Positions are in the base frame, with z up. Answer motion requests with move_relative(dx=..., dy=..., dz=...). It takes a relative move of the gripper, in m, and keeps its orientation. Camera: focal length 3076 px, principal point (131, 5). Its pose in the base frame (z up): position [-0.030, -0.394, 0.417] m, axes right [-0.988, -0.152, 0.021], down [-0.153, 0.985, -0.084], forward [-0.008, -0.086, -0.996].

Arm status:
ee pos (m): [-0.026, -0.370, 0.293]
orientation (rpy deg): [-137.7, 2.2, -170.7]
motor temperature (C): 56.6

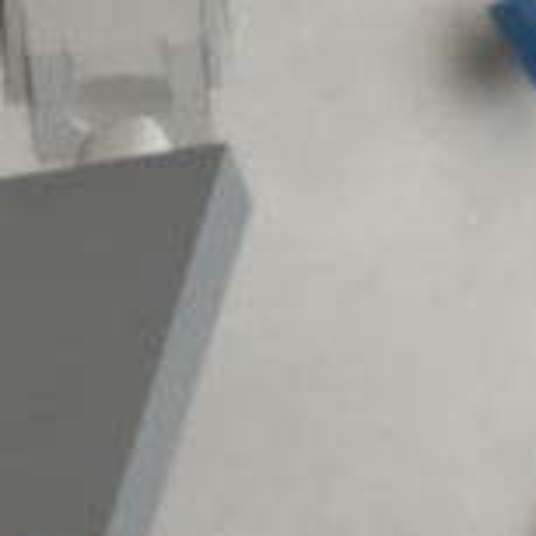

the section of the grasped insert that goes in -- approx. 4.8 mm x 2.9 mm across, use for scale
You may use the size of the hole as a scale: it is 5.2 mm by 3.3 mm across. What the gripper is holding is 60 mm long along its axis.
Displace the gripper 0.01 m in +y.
move_relative(dx=0.000, dy=0.010, dz=0.000)
